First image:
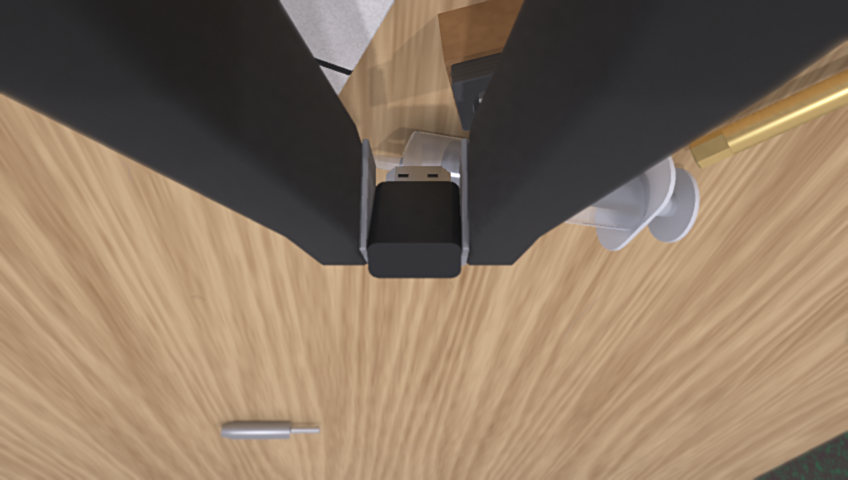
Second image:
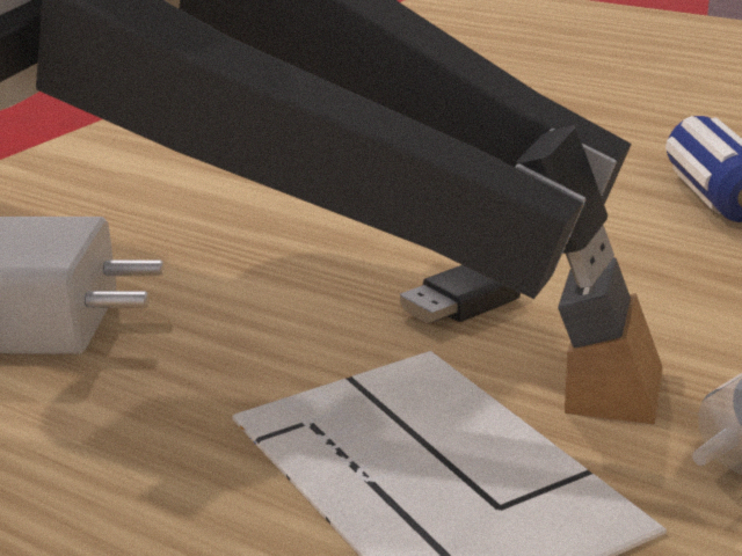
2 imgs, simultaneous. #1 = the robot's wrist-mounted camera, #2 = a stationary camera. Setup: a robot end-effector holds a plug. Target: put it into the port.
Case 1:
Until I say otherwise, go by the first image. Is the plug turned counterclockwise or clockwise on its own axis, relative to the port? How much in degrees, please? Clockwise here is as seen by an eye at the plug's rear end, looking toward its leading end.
clockwise, 14°
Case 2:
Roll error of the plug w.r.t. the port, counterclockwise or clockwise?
clockwise
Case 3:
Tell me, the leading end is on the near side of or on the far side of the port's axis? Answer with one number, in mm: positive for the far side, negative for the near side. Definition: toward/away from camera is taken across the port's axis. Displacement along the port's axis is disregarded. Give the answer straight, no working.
12
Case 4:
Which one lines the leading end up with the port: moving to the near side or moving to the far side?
near side
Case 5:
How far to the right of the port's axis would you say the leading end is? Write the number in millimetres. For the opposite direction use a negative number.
-20
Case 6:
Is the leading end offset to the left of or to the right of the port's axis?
left
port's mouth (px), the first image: (505, 97)
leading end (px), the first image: (418, 174)
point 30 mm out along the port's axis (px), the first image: (518, 166)
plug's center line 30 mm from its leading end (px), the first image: (414, 259)
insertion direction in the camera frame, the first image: [0.02, -0.59, 0.81]
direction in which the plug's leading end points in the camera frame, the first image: [0.02, -0.59, 0.81]
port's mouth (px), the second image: (587, 281)
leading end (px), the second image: (594, 272)
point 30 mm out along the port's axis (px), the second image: (543, 166)
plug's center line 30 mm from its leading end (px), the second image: (547, 146)
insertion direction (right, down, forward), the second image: [0.38, 0.87, 0.32]
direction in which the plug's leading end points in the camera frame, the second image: [0.38, 0.87, 0.32]
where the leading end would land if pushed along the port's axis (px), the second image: (610, 314)
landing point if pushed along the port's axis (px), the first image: (419, 151)
